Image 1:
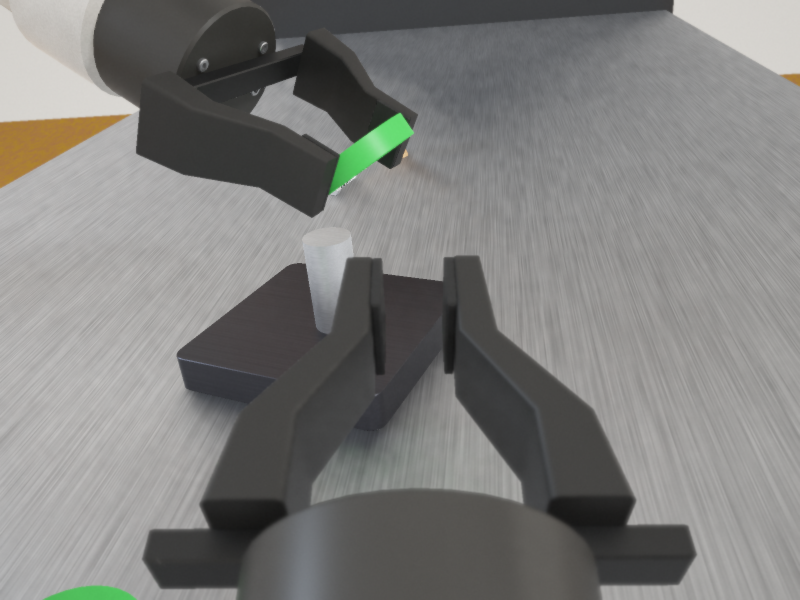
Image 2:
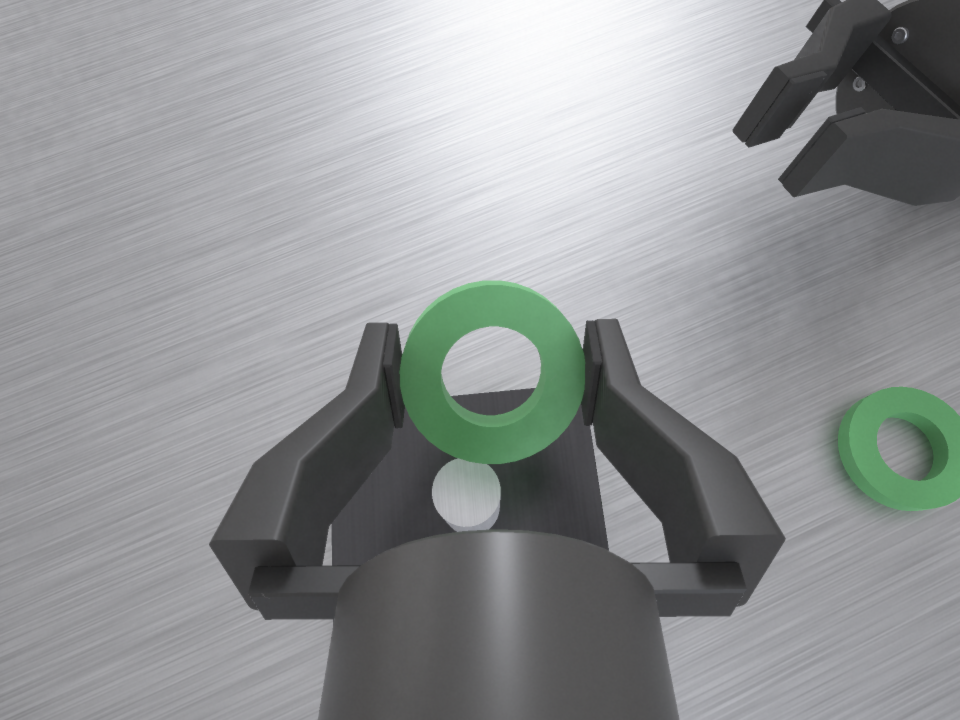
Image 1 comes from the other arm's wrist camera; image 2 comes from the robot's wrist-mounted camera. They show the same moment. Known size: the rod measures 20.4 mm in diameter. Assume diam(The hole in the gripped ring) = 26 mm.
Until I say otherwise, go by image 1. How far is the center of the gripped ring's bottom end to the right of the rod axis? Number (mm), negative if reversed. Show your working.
Bottom at (362, 170), rod at (326, 236)
Gap along the axis ≈ 33.5 mm
Pushed straight on, it lands at (372, 253)
Its miss has a component of 43.2 px right
Scale that way ≈ 2.48 px/mm
Offset = 43.2 / 2.48 = 17.4 mm
Final answer: 17.4

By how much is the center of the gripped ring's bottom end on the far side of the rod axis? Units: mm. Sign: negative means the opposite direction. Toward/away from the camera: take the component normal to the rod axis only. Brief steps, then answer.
Bottom at (362, 170), rod at (326, 236)
Gap along the axis ≈ 33.5 mm
Pushed straight on, it lands at (372, 253)
Its miss has a component of 22.1 px to the near side
Scale that way ≈ 0.98 px/mm
Offset = 22.1 / 0.98 = 22.6 mm
Final answer: -22.6

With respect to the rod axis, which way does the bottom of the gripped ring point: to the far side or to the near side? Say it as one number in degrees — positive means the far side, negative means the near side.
-19

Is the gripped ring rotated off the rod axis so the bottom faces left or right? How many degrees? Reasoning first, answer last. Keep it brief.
Bottom at (362, 170)
10 mm back along its center line: (346, 147)
If it were straight, that would be at (359, 143)
The difference has a component of 13.2 px left
At about 2.75 px/mm, that's 13.2 / 2.75 = 4.8 mm
Its tail end leans asin(4.8 / 10) = 29° that way, so its bottom points right
Final answer: 29 degrees right

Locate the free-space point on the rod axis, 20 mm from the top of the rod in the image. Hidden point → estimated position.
(319, 191)

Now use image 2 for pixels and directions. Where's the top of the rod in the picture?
(466, 491)

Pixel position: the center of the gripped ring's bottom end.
(491, 368)

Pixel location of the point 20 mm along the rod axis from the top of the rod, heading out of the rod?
(463, 481)

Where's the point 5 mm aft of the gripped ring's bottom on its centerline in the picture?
(492, 373)

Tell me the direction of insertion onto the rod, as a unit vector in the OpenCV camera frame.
[0.02, 0.32, 0.95]

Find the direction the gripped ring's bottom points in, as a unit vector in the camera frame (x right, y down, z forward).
[-0.04, -0.26, 0.97]

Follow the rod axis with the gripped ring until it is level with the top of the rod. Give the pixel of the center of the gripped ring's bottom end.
(491, 401)
